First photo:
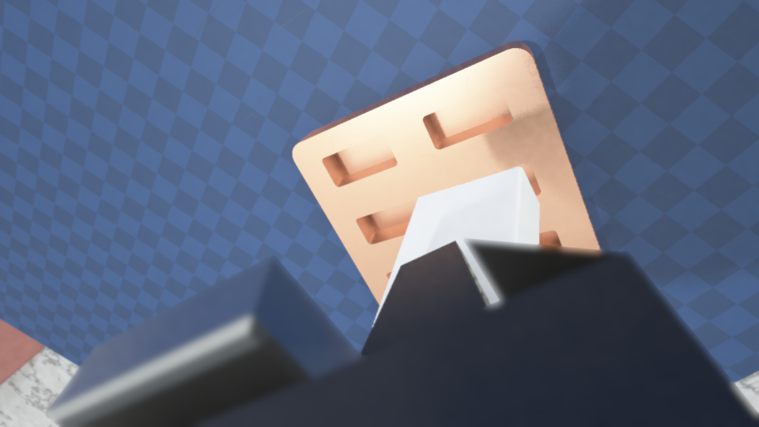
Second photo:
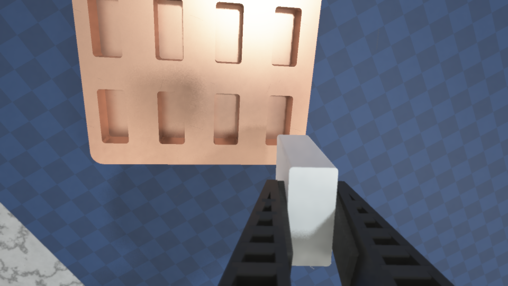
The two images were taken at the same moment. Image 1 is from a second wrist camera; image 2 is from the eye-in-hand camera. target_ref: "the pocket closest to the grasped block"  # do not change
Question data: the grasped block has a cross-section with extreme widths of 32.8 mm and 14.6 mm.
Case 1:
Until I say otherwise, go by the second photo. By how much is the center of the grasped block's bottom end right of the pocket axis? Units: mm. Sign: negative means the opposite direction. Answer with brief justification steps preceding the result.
Leading end at (291, 169), pocket at (279, 121)
Gap along the axis ≈ 64.0 mm
Pushed straight in, it lands at (268, 129)
Its miss has a component of 10.5 px left
Scale that way ≈ 1.47 px/mm
Offset = 10.5 / 1.47 = 7.1 mm
Final answer: -7.1

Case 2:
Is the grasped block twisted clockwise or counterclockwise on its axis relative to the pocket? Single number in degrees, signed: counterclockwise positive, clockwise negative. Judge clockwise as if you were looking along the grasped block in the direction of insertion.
2

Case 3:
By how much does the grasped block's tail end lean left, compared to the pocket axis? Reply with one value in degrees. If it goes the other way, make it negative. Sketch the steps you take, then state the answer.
Leading end at (291, 169)
30 mm back along its center line: (301, 194)
If it were straight, that would be at (311, 202)
The difference has a component of 10.0 px left
At about 2.62 px/mm, that's 10.0 / 2.62 = 3.8 mm
Its tail end leans asin(3.8 / 30) = 7° that way, so its leading end points right
Final answer: 7

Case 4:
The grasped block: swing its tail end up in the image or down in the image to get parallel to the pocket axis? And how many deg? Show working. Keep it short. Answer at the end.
Leading end at (291, 169)
30 mm back along its center line: (301, 194)
If it were straight, that would be at (311, 202)
The difference has a component of 8.3 px up in the image
At about 2.38 px/mm, that's 8.3 / 2.38 = 3.5 mm
Its tail end leans asin(3.5 / 30) = 7° that way, so its leading end points down in the image
Final answer: Down, 7°

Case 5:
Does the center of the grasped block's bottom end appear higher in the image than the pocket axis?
No

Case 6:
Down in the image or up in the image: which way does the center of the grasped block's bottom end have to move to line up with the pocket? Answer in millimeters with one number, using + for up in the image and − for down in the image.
5.4
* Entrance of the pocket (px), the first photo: (466, 119)
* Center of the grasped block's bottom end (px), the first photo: (475, 202)
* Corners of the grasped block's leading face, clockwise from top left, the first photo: (416, 198), (521, 165), (540, 206), (437, 232)
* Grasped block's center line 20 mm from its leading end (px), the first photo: (466, 249)
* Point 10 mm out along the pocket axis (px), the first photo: (464, 127)
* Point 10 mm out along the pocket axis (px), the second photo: (282, 125)
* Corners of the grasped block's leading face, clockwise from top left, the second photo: (277, 134), (309, 135), (305, 202), (274, 201)
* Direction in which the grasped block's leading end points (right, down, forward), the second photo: [0.00, -0.20, 0.98]
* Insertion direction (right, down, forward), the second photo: [-0.12, -0.31, 0.94]
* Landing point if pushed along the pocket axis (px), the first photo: (485, 129)
